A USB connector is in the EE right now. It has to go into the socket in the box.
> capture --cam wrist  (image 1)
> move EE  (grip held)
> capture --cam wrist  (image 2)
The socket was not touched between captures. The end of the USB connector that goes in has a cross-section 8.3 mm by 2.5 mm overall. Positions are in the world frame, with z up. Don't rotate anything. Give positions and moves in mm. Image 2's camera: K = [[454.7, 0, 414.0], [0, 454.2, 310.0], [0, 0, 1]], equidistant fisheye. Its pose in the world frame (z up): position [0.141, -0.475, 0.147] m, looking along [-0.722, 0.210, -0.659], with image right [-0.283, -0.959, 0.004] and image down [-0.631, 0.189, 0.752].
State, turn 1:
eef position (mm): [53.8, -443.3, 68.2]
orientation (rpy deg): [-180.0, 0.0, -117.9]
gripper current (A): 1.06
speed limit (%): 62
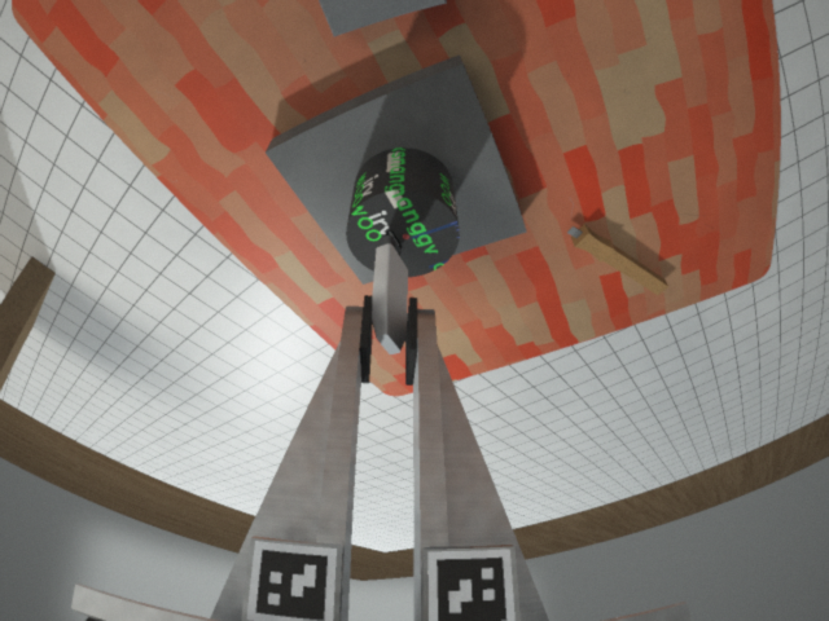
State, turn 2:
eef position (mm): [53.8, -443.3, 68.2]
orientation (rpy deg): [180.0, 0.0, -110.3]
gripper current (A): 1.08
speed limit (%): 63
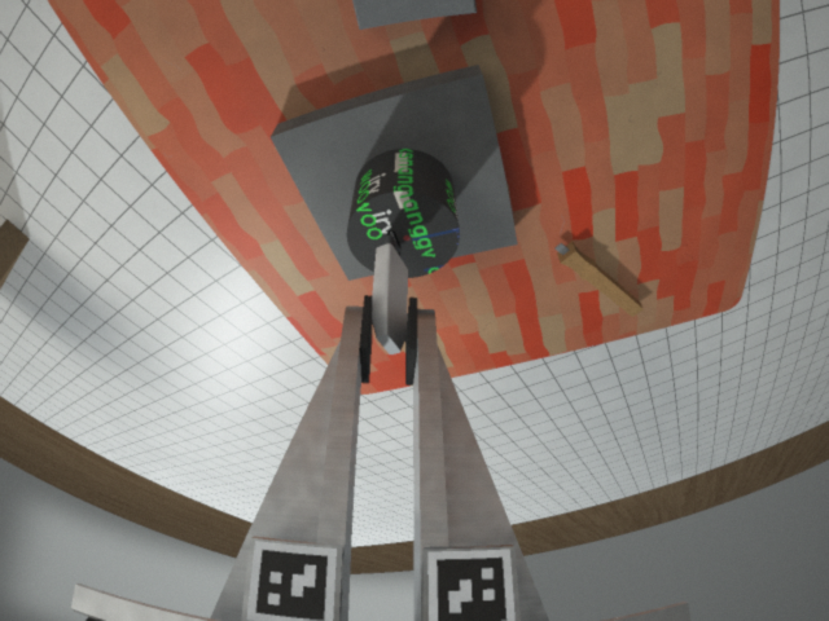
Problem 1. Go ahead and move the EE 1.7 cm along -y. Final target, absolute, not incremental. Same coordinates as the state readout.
[53.8, -460.3, 68.2]
